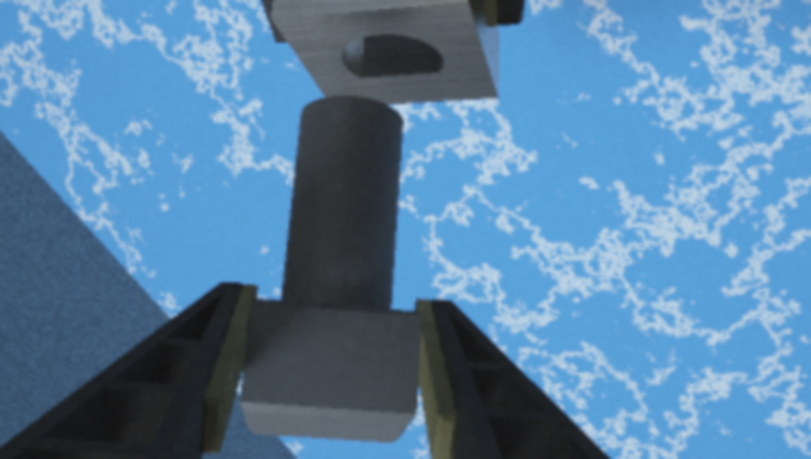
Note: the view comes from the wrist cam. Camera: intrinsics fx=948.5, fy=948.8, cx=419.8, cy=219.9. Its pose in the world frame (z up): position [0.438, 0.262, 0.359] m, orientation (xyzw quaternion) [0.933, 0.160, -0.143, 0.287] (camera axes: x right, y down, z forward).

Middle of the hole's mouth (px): (392, 61)
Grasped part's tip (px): (352, 120)
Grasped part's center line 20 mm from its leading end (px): (341, 241)
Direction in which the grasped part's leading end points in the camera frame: [0.05, -0.93, 0.36]

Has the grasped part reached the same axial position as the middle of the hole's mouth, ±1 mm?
No
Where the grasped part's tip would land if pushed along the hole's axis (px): (357, 57)
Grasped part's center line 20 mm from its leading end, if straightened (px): (342, 242)

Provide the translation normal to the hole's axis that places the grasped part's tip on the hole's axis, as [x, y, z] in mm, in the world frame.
[5.2, 0.4, -2.3]

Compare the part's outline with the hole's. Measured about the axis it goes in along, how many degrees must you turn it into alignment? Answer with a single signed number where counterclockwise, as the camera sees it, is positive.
+20 degrees

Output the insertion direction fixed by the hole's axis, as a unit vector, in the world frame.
[-0.37, 0.55, -0.75]

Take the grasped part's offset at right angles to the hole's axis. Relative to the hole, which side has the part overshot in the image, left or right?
Left

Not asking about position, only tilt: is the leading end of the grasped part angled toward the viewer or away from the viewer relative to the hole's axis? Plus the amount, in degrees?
Away, 1°
